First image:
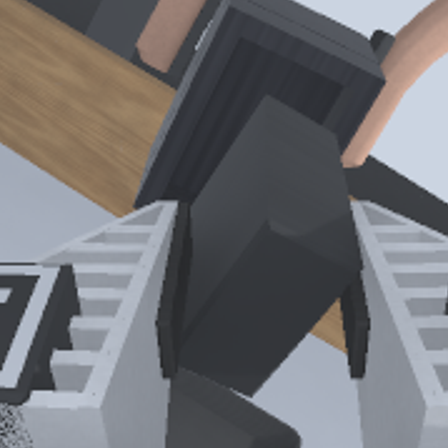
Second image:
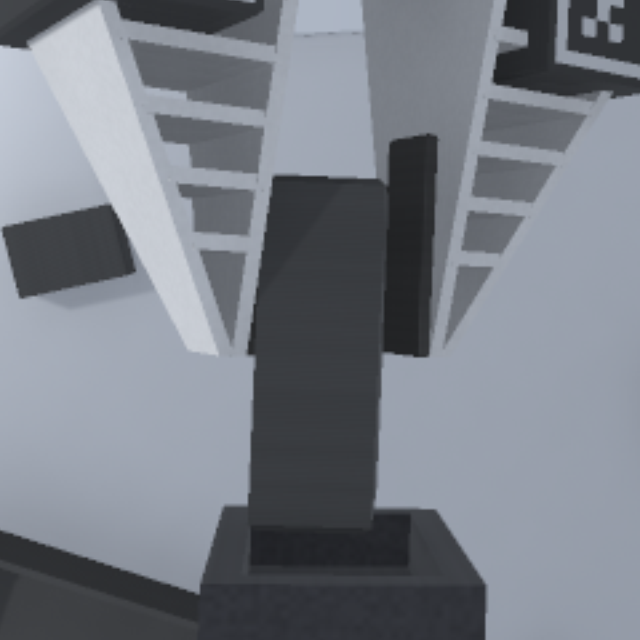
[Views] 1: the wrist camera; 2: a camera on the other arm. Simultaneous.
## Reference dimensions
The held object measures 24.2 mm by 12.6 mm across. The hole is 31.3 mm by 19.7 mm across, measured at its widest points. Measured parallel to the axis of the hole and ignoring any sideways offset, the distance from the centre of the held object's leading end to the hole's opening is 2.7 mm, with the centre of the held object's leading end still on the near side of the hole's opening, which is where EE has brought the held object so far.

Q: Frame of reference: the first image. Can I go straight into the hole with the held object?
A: Not yet. Turn the held object 6° counterclockwise, as seen from its tail end. Move the held object 3.1 mm towards the camera. Then slide it straight in.
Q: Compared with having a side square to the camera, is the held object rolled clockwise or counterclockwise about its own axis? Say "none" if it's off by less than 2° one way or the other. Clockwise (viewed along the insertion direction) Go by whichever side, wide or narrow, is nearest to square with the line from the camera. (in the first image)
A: clockwise
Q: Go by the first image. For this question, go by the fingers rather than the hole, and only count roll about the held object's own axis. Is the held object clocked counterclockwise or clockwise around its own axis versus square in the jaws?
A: clockwise
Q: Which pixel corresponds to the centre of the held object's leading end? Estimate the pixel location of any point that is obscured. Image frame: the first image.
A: x=259, y=172
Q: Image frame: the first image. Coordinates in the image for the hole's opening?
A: x=253, y=146
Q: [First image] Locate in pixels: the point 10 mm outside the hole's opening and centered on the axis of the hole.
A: x=253, y=176
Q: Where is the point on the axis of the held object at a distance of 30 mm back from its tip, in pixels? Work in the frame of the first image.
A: x=258, y=286
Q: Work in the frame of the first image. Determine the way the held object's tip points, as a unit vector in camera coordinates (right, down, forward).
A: [-0.02, -0.49, 0.87]
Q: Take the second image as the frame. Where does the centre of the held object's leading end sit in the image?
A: x=318, y=511
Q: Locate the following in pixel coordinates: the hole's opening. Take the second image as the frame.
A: x=337, y=540
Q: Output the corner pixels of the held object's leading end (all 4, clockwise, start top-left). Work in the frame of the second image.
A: x=279, y=492, x=370, y=495, x=364, y=534, x=255, y=530
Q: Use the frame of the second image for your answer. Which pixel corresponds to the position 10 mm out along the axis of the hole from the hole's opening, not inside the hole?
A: x=341, y=450
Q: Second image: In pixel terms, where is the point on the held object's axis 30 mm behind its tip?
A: x=329, y=244
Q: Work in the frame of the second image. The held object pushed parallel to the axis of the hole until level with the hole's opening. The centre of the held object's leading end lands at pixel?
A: x=317, y=535
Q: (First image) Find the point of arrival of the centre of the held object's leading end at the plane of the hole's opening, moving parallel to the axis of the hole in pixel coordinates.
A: x=259, y=164
